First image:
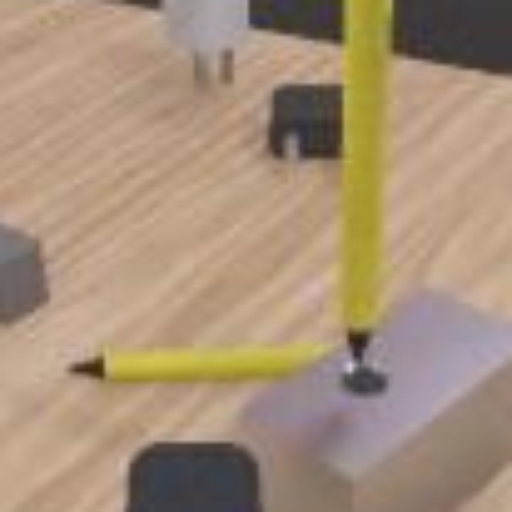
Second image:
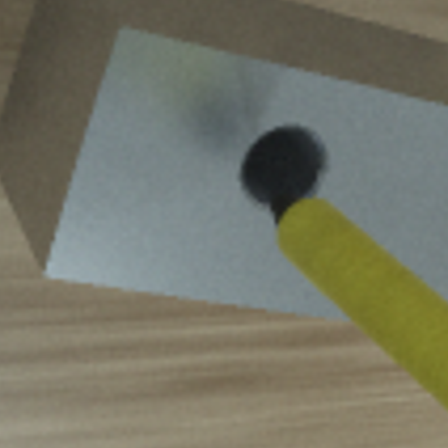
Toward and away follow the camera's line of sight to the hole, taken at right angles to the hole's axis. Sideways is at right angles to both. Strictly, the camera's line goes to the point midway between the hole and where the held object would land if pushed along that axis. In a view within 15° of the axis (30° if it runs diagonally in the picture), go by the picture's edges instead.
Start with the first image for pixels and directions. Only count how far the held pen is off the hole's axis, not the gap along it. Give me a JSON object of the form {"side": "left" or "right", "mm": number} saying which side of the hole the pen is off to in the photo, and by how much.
{"side": "left", "mm": 1.5}
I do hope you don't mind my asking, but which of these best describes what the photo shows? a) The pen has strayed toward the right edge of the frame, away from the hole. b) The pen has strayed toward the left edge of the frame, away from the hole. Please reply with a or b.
b
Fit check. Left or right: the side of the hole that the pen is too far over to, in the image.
Left
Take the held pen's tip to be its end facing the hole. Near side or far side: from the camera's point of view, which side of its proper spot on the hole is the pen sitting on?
Near side
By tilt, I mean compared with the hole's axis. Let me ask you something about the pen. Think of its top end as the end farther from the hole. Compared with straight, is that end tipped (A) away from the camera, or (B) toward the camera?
A
